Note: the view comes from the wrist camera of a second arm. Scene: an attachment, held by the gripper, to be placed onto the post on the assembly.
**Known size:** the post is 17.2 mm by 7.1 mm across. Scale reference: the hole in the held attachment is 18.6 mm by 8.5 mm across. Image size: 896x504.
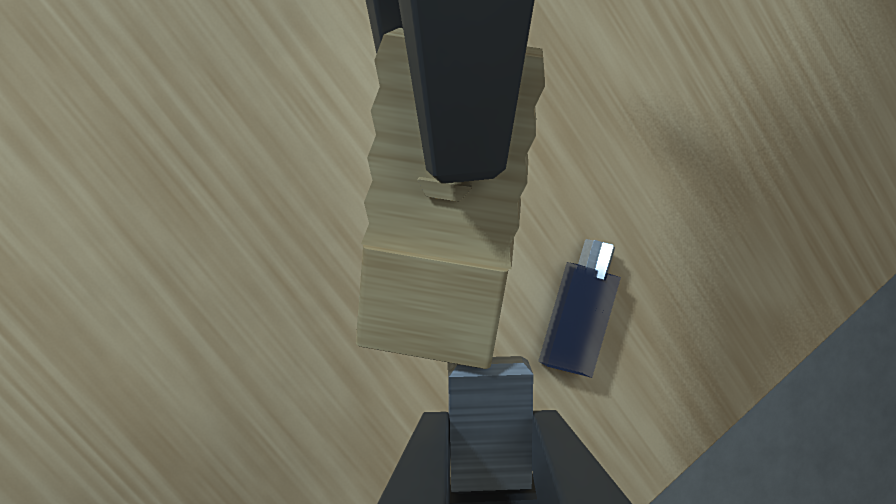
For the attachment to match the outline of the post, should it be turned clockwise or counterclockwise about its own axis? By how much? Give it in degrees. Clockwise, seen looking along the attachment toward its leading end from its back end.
counterclockwise, 9 degrees

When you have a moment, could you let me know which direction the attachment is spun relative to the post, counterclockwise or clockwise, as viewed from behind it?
Clockwise

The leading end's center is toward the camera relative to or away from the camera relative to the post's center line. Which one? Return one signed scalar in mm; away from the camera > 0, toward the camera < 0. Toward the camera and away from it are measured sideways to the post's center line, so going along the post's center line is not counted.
4.3

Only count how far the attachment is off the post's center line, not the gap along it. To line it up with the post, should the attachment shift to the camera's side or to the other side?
the camera's side

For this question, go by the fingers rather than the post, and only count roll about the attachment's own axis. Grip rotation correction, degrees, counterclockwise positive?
+23°

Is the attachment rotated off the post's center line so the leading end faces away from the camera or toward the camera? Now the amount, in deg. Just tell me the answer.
away, 10 degrees

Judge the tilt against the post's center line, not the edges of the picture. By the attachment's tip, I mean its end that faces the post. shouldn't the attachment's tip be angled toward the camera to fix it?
yes

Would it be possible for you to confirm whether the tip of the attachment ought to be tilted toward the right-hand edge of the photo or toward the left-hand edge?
It ought to be tilted toward the right-hand edge.
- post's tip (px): (489, 360)
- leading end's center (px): (428, 335)
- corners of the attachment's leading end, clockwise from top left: (374, 305), (495, 326), (490, 370), (354, 346)
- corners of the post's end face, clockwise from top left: (456, 358), (520, 355), (523, 362), (457, 365)
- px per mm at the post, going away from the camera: 2.0
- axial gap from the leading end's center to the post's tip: 4.0 mm
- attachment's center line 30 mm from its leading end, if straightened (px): (424, 196)
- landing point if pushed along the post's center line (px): (429, 353)
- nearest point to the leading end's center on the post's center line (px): (489, 342)
